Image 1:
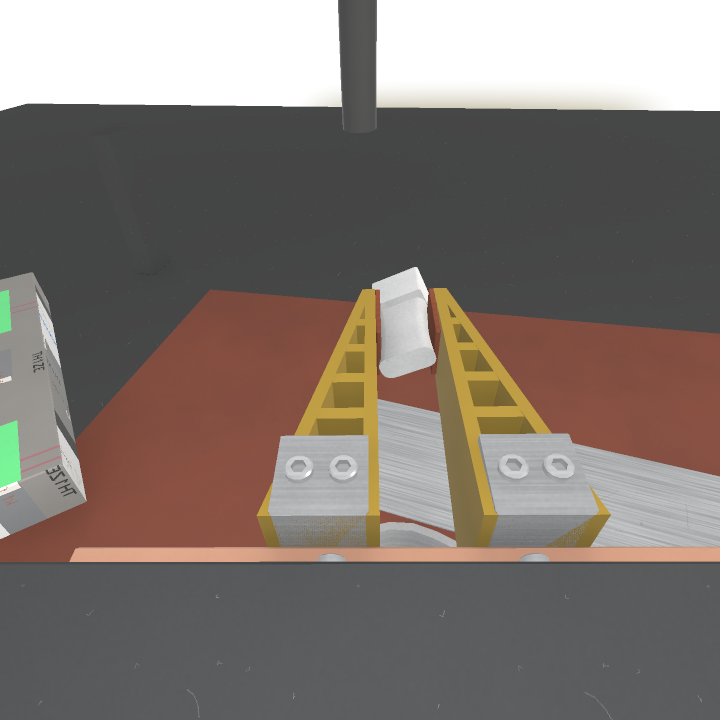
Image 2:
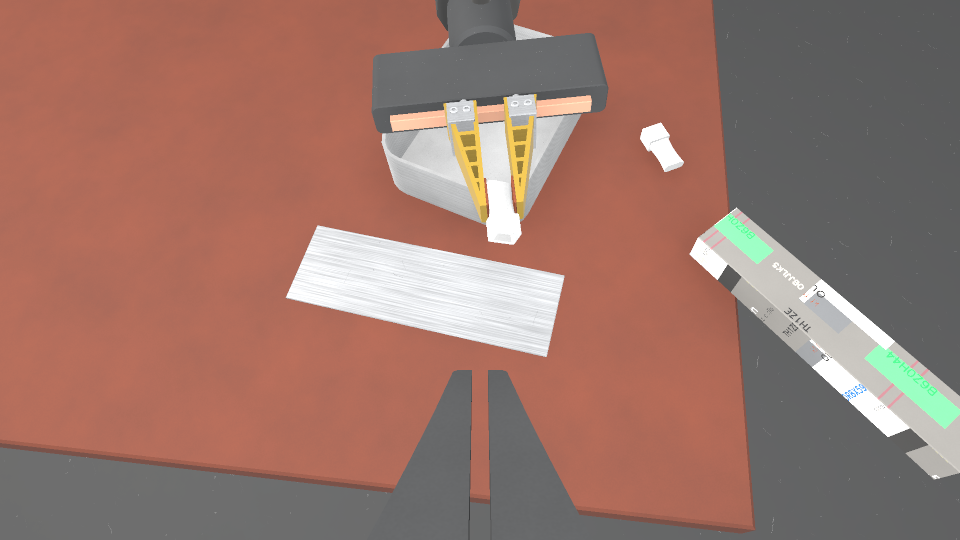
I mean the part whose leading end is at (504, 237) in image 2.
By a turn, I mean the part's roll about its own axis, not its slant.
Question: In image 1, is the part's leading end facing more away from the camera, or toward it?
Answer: away

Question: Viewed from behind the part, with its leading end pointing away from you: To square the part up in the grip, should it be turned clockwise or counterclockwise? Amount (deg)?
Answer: 23.5° clockwise

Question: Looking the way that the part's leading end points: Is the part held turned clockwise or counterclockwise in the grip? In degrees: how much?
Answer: 23.5° counterclockwise

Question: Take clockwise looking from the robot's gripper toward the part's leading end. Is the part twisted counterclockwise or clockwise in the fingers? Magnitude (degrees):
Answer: 23.5° counterclockwise

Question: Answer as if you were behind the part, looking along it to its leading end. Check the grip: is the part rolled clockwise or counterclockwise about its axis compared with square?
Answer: counterclockwise

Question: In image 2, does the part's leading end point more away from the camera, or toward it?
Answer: toward
